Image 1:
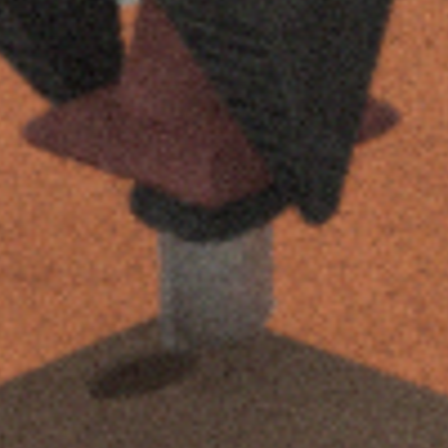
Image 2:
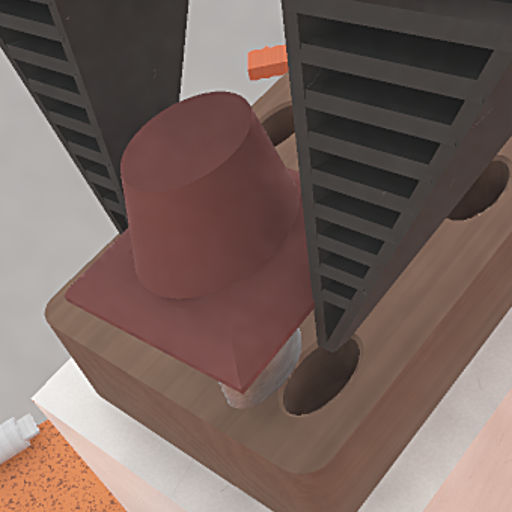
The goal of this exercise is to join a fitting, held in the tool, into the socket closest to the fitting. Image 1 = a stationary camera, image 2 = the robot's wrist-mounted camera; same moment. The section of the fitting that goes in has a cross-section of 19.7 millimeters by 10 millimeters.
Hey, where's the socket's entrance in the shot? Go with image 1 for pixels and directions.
(148,370)
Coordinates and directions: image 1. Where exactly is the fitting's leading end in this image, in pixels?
(218,329)
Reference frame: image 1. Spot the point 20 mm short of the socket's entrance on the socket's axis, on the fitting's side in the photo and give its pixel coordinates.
(140,235)
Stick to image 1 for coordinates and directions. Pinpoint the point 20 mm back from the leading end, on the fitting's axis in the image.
(213,194)
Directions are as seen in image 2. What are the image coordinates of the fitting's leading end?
(265,370)
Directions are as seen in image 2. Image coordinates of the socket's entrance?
(321,372)
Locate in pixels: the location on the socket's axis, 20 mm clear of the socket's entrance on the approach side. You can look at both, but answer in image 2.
(306,303)
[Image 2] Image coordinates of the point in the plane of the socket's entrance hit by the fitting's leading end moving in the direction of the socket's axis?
(270,386)
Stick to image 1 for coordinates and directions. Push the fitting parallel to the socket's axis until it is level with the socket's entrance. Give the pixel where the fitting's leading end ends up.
(220,364)
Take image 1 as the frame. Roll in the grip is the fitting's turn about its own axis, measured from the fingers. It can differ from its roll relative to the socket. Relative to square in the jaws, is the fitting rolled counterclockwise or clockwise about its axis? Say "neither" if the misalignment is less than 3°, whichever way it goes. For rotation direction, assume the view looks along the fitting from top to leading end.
neither
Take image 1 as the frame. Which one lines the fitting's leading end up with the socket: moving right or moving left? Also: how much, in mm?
9.9 mm left
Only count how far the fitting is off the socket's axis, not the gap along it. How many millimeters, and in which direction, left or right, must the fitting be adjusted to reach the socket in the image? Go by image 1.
9.9 mm, left
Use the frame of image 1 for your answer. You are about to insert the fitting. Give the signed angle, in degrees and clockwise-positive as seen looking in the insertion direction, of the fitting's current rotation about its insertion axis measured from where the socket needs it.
-2°
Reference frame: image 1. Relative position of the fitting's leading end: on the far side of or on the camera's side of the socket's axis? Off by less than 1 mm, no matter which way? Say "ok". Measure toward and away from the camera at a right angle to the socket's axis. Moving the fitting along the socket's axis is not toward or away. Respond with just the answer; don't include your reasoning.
ok
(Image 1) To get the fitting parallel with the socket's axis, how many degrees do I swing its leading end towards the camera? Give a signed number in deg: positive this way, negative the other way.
0
